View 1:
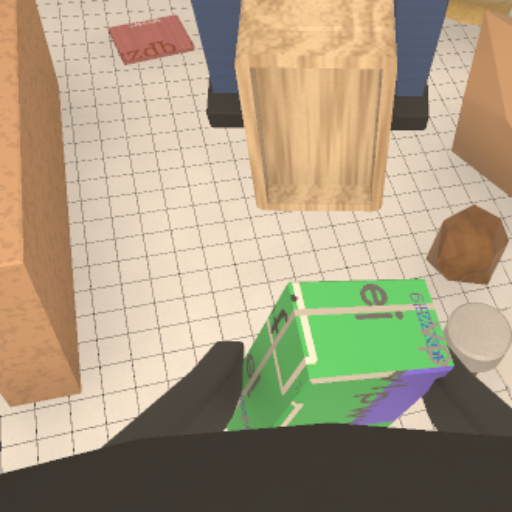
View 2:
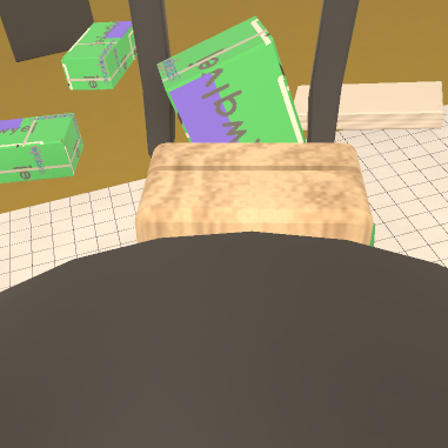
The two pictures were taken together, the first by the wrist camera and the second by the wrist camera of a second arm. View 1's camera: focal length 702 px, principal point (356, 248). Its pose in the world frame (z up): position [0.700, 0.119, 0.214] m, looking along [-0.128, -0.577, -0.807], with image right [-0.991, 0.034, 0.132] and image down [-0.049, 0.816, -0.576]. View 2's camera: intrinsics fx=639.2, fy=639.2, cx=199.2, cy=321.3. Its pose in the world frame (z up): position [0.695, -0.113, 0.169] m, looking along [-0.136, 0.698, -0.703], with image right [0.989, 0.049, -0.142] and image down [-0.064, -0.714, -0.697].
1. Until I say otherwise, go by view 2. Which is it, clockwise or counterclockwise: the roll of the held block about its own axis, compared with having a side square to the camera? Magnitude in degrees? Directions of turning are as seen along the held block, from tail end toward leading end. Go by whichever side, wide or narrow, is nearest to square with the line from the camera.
Counterclockwise, 5°
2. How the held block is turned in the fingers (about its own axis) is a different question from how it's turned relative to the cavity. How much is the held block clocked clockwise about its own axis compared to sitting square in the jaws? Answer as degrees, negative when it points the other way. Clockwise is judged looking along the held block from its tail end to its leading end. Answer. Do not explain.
20
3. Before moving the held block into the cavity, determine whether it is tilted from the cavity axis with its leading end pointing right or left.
Right
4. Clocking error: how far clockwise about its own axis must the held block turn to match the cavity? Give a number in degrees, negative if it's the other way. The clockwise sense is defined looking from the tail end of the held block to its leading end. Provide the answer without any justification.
-20
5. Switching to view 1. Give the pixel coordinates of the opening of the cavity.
(318, 145)
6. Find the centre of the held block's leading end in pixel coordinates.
(313, 341)
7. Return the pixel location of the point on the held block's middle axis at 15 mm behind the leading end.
(329, 404)
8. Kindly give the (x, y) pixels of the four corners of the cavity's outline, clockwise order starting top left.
(249, 67), (382, 69), (370, 205), (267, 204)
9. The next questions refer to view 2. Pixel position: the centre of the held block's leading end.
(253, 154)
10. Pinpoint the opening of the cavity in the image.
(251, 278)
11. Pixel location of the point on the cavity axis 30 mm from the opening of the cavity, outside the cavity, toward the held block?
(252, 204)
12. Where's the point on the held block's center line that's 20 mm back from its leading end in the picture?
(238, 124)
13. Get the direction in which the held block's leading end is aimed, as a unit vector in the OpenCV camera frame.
[0.16, 0.65, -0.75]
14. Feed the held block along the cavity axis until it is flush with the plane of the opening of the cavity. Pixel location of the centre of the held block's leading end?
(251, 277)
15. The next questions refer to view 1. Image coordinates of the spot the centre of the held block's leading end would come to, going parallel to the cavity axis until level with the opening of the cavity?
(318, 144)
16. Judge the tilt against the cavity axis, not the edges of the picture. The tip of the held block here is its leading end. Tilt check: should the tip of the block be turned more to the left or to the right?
right
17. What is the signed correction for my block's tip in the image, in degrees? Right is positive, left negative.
14°
